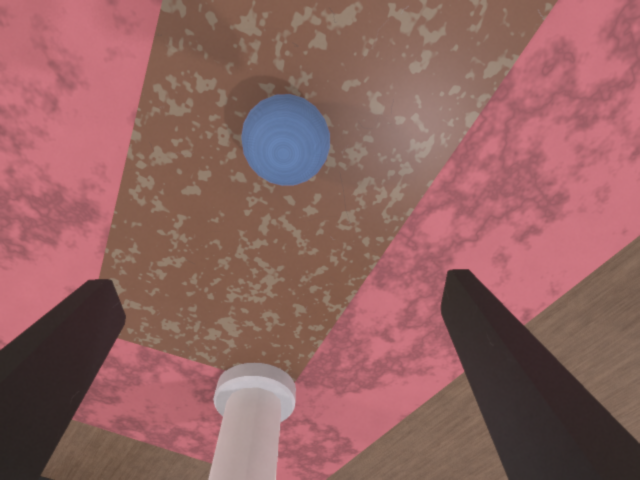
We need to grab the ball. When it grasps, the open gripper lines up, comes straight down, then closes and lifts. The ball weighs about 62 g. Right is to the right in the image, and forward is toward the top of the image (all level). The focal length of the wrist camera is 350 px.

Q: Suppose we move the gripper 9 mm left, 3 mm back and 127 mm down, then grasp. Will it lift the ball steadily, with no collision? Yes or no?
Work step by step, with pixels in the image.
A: Open fingertips: (207, 164) and (359, 160)
Their height above the table: 61 mm
Way in: clear.
Between the pads: nothing. They close 3 mm short of it.
Answer: No
